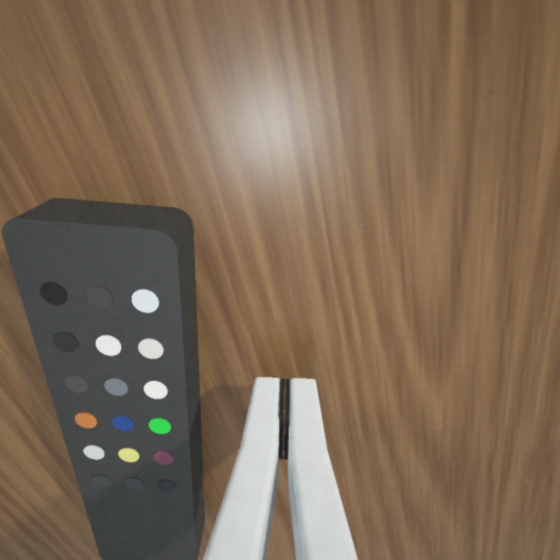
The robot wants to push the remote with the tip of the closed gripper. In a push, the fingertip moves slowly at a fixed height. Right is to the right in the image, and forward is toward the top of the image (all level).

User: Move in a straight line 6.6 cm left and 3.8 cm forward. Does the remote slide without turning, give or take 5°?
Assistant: No

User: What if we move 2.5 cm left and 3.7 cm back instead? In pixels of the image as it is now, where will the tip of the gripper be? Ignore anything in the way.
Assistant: (217, 469)

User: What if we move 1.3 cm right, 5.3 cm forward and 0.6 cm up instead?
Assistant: (339, 268)
